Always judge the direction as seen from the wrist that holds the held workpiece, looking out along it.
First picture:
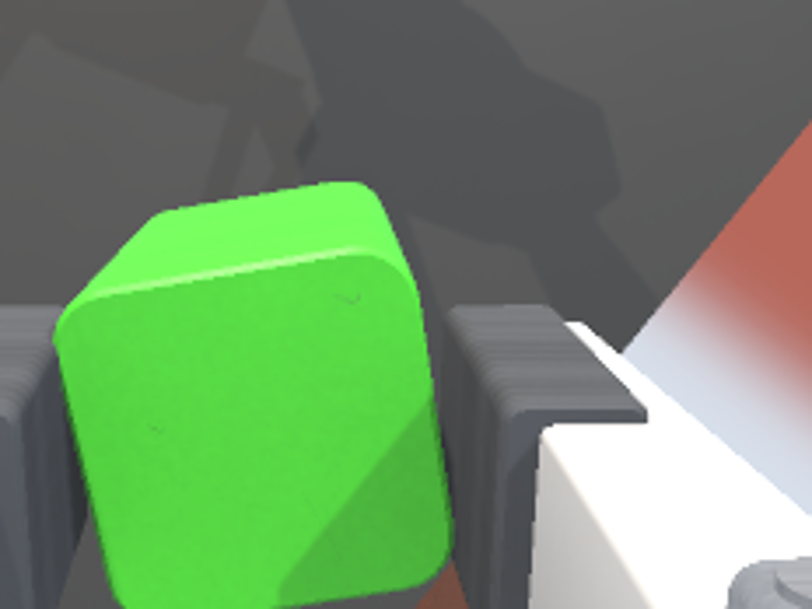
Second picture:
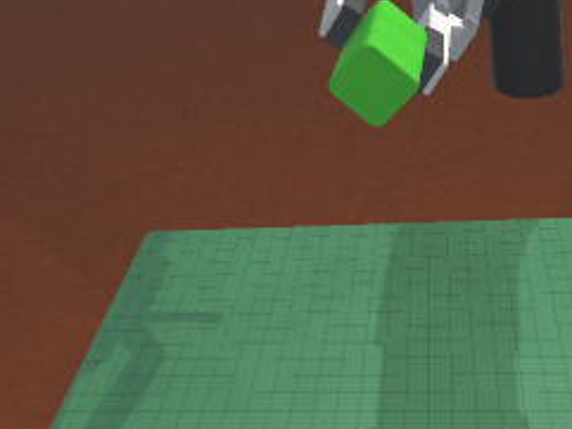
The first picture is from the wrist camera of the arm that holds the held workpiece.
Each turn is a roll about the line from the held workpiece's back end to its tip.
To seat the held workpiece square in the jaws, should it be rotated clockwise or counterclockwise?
Clockwise
